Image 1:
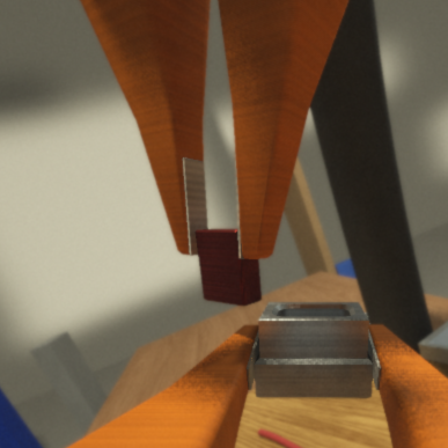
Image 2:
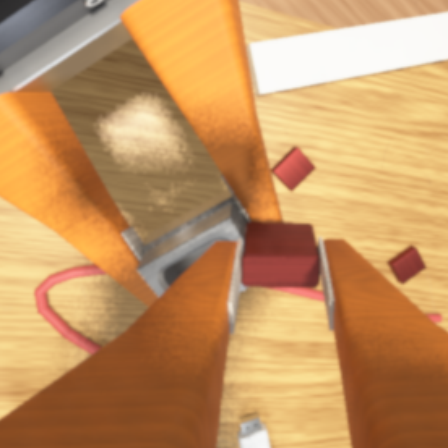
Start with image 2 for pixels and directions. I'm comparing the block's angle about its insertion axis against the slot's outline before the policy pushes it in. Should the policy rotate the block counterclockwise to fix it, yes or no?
Yes.

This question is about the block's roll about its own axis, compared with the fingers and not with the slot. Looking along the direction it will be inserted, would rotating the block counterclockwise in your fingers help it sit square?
Yes

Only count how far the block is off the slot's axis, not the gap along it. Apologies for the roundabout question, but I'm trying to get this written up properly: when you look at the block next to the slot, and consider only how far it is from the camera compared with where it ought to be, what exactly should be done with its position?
Move it farther from the camera

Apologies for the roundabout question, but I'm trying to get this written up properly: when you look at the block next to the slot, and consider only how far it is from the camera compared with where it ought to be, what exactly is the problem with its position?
It's too close to the camera

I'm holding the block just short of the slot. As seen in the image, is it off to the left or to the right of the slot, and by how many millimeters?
To the right, 19.2 mm

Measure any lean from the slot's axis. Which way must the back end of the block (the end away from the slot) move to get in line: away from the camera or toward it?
Away from the camera

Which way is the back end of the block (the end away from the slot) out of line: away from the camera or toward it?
Toward it
